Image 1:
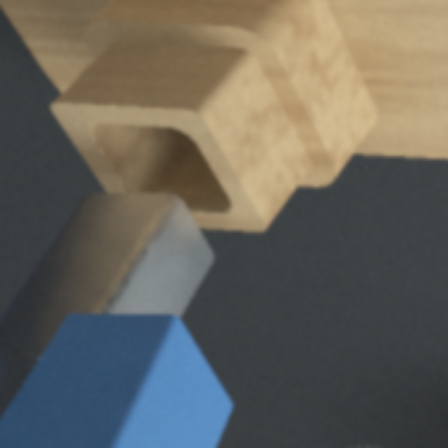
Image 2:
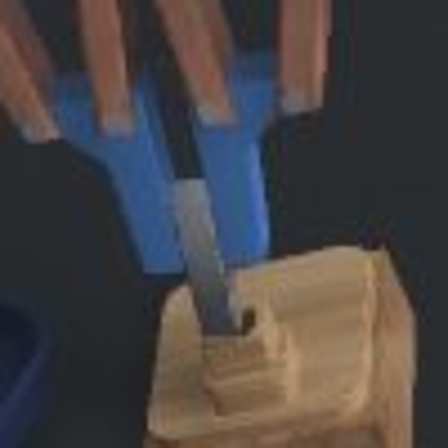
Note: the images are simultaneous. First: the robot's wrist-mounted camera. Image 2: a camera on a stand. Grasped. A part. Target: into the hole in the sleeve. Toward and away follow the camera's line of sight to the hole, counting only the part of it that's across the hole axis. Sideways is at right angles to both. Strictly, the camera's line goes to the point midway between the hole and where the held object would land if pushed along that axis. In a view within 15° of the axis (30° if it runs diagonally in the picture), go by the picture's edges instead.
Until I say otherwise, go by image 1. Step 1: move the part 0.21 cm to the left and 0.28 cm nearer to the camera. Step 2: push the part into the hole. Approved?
Not yet. Tilt the part's rear end 5° to the left and 6° further from the camera, pivoting on its tip. Turn it 2° anticlockwise, as seen from its rear end. Then make that move, and slide it straight in.
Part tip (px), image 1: (150,228)
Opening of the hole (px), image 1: (161,169)
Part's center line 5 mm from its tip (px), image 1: (122,273)
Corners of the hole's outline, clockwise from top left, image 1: (82,123), (186,129), (236,213), (138,206)
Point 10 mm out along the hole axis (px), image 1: (86,259)
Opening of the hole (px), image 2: (232,324)
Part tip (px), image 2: (222,323)
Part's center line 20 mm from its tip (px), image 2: (201,238)
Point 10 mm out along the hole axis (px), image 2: (216,284)
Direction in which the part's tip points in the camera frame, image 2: [0.24, 0.78, 0.58]
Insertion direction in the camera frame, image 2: [0.37, 0.76, 0.54]
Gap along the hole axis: 0.32 cm
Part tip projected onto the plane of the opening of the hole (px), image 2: (227,335)
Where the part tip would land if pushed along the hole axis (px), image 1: (173,201)
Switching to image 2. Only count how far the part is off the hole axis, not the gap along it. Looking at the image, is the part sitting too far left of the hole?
Yes
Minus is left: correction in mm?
1.7 mm
